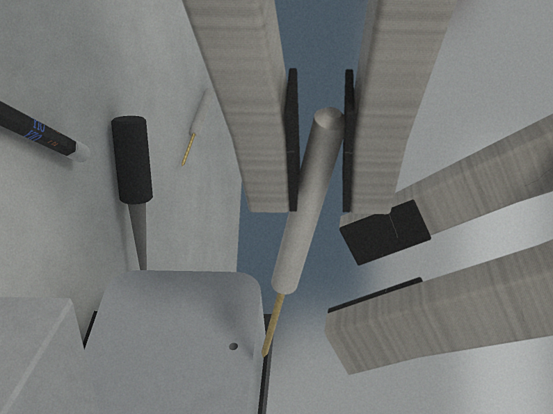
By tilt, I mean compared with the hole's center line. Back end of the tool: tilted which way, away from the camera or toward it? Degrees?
Toward the camera, 4°
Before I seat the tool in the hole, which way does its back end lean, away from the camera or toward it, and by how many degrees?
Toward the camera, by 4 degrees.
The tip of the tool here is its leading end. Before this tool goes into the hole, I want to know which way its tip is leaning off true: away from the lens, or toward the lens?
Away from the lens
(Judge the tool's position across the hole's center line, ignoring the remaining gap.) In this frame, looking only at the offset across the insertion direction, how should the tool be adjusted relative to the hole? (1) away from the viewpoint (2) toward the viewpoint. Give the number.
1
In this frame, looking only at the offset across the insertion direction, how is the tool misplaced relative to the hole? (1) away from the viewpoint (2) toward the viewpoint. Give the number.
2
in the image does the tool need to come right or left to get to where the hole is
left
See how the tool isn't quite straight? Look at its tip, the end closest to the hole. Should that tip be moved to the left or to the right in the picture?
Right
